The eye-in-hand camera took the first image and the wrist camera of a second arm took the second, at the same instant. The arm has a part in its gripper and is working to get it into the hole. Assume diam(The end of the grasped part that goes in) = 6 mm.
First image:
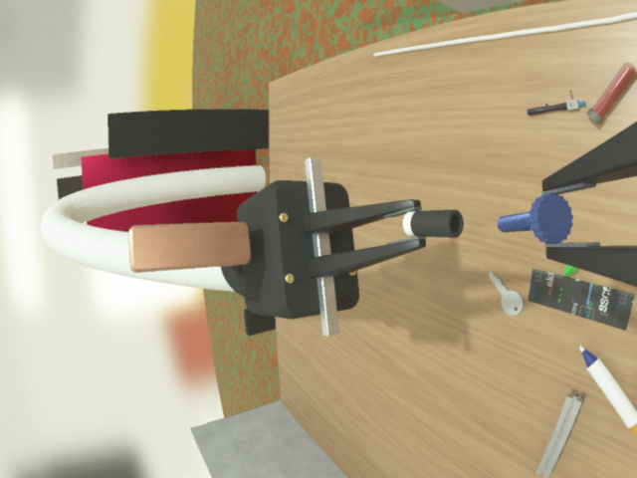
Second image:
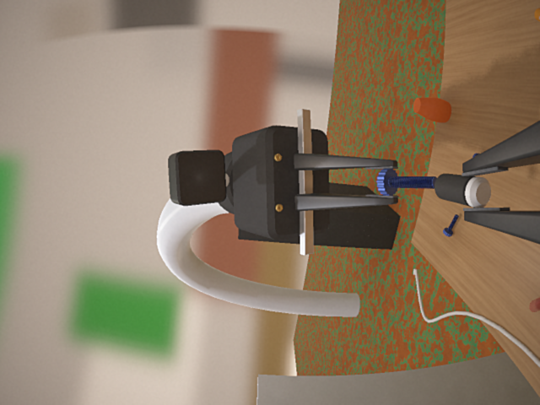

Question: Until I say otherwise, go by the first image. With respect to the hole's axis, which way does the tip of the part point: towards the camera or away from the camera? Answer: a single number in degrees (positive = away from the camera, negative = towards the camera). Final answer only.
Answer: 30

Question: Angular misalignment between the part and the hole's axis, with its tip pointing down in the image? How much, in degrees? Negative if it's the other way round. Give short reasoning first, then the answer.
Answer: Tip at (503, 224)
30 mm back along its center line: (555, 218)
If it were straight, that would be at (581, 225)
The difference has a component of 6.2 px up in the image
At about 3.38 px/mm, that's 6.2 / 3.38 = 1.8 mm
Its rear end leans asin(1.8 / 30) = 3° that way, so its tip points down in the image
Final answer: 3

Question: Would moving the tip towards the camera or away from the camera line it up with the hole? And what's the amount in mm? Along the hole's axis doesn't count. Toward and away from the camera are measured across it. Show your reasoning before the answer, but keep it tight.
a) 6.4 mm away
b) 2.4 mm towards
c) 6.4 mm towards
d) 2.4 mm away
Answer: The first image: tip at (503, 224), hole at (456, 223)
The second image: tip at (435, 182), hole at (444, 186)
Let g be the gap along the axis, d the offset away from the first image's camera, and s the offset downward in the first image
s ≈ 0.2 mm
In the first image it looks 17.5 mm out along the axis: 0.81 g + 0.59 d = 17.5
In the second image it looks 4.5 mm out along the axis: 0.57 g - 0.81 d + 0.11 s = 4.5
Solving: g = 16.9 mm, d = 6.4 mm
Final answer: c
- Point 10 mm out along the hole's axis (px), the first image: (478, 223)
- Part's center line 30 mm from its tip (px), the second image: (385, 182)
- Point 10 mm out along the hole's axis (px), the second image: (431, 184)
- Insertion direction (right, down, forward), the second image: [0.02, 0.14, -0.99]
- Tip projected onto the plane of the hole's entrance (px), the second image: (456, 186)
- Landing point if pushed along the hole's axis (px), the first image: (465, 224)
